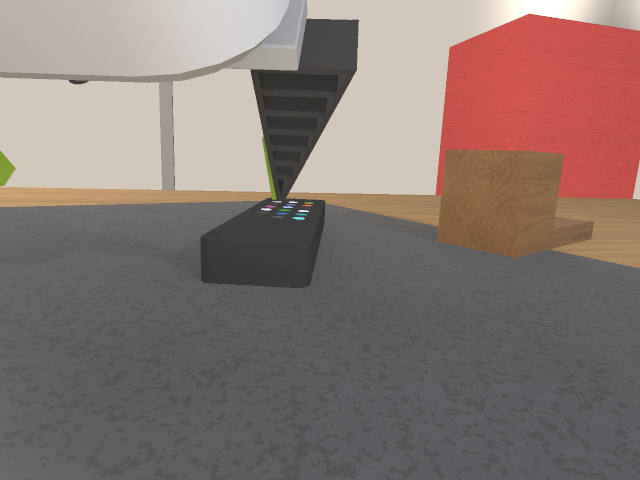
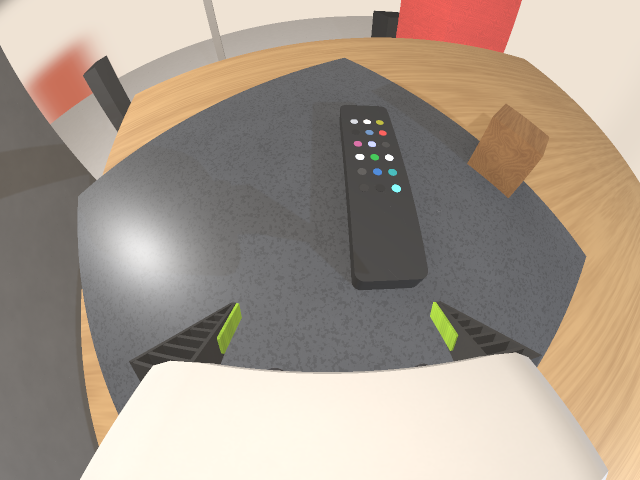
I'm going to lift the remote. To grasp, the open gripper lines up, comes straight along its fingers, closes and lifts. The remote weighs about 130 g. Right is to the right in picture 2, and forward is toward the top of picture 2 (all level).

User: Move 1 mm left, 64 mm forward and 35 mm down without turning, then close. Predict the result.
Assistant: A finger hits the remote on the way in.

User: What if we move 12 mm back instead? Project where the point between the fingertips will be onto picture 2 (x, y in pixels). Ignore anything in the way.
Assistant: (338, 337)

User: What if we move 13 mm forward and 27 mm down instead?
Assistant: (335, 299)

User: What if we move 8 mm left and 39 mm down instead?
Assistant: (321, 324)
